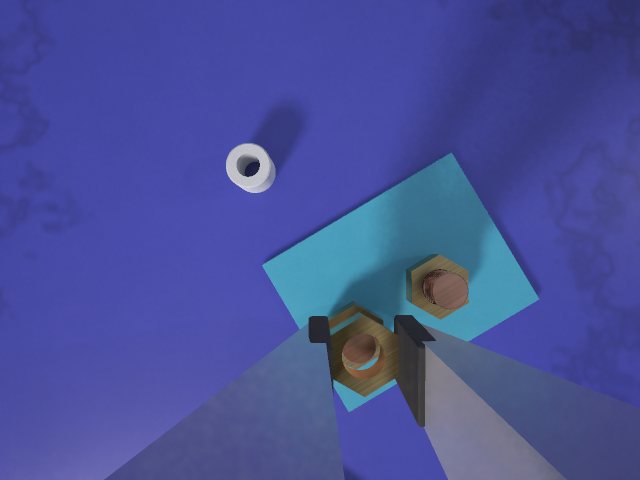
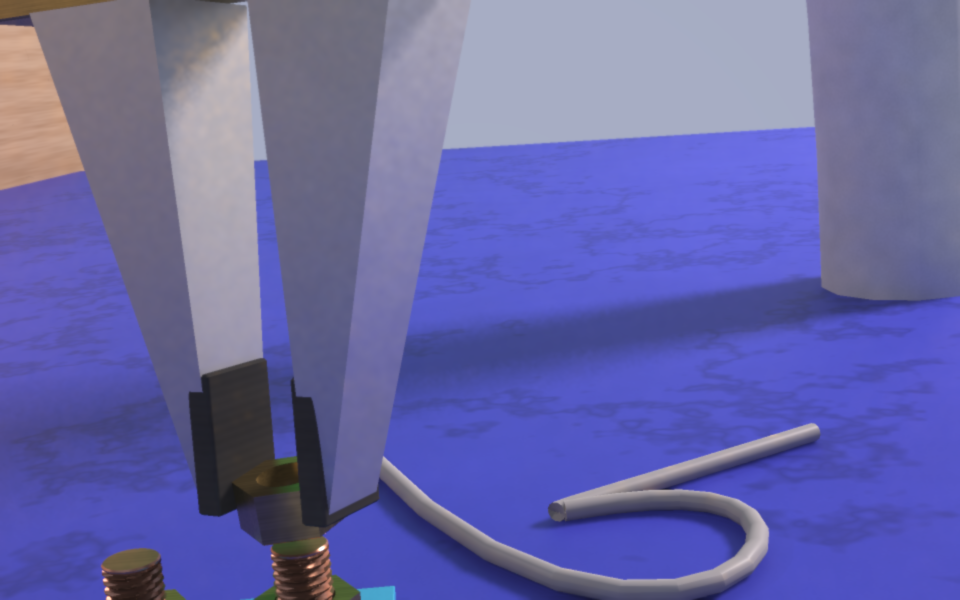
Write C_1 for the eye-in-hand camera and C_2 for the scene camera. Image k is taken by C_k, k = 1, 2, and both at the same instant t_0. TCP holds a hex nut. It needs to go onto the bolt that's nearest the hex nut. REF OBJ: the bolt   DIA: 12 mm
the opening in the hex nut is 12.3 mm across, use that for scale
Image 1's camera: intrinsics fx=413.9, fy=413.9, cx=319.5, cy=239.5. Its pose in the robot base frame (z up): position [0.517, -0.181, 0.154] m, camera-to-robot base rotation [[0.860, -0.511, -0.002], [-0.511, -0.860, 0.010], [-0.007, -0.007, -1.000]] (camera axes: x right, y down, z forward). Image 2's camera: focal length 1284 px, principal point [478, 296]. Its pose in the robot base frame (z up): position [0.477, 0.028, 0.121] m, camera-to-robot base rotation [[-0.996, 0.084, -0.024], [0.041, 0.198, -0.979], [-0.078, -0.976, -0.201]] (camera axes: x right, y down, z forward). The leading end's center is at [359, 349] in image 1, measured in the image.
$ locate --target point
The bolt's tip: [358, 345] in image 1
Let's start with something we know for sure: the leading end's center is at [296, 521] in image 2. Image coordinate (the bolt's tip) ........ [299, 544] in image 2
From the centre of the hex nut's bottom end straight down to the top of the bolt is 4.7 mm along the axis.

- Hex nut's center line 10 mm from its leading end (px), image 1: [363, 356]
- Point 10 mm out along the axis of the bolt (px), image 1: [361, 354]
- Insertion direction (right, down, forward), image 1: [0.01, 0.01, 1.00]
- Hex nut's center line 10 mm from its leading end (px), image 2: [287, 475]
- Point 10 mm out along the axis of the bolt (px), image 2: [293, 496]
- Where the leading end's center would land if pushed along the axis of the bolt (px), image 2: [298, 544]
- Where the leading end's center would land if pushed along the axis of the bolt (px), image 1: [358, 345]
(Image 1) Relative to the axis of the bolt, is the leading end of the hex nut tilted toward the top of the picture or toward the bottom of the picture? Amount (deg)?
Down, 4°
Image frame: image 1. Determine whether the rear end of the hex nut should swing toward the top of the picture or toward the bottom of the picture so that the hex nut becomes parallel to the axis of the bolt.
Down
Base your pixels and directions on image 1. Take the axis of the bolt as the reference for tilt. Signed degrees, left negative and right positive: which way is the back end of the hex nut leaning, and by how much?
+2°
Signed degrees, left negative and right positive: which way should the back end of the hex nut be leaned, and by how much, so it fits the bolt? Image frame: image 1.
-2°
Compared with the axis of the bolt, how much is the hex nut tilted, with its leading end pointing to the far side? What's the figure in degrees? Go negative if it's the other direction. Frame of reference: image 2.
+2
